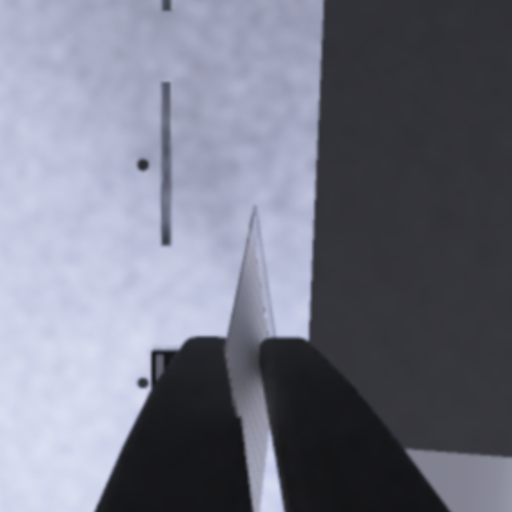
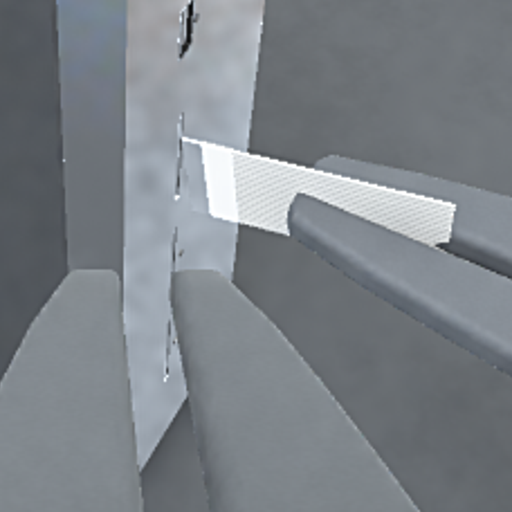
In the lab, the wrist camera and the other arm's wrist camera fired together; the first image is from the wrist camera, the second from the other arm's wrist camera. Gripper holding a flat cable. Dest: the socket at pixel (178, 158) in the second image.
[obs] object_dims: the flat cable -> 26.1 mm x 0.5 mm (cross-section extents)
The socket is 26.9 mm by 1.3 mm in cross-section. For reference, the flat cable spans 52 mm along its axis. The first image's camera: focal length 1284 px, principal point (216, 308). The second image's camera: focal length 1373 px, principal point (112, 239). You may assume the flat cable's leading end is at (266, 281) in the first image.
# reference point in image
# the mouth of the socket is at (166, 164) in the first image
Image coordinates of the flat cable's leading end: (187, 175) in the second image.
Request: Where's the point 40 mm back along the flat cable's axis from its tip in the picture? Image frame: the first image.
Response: (248, 397)

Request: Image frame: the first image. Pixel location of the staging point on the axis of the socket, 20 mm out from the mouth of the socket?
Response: (165, 195)

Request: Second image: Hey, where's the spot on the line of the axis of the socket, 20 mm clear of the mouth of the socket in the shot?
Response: (262, 193)

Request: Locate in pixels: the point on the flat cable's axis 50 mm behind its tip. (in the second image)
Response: (437, 239)

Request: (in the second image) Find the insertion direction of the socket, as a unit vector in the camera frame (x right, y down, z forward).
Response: [-0.87, -0.39, 0.30]

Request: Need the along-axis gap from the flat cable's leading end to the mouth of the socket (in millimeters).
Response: 10 mm

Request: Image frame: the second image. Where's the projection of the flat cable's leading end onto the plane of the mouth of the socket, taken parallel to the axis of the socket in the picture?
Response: (144, 157)

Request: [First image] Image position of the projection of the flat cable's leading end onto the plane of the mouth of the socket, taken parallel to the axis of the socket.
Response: (262, 263)

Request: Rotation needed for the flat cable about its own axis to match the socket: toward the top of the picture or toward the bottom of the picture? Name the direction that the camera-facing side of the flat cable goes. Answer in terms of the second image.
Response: Up

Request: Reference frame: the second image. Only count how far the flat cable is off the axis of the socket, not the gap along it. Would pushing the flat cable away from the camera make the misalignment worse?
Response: No

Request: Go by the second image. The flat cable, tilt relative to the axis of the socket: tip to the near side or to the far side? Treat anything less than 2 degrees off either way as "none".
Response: none

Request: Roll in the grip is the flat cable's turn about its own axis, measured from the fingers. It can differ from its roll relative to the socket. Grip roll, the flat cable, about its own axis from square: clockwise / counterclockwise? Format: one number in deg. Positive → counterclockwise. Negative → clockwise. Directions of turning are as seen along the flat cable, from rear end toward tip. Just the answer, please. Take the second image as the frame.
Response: 10.0

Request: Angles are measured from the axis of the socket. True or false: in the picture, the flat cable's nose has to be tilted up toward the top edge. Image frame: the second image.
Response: True

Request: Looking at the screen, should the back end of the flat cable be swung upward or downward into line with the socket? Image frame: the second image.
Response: downward
